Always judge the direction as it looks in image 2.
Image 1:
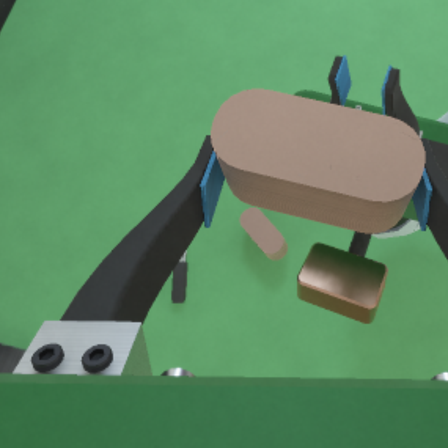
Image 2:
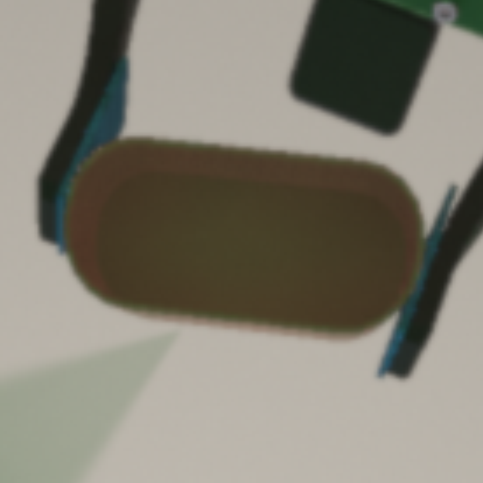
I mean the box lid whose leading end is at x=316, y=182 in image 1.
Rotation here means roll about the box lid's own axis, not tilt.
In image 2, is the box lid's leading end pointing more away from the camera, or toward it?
Toward
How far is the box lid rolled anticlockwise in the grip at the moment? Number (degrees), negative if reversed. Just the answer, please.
13
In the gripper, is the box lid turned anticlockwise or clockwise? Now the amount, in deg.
13° anticlockwise
